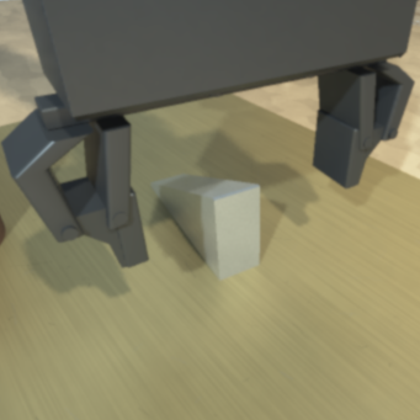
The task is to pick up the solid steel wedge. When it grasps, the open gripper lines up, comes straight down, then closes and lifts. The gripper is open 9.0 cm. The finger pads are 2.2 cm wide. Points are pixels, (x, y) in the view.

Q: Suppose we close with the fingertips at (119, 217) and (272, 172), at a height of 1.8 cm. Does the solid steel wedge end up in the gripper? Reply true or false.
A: true
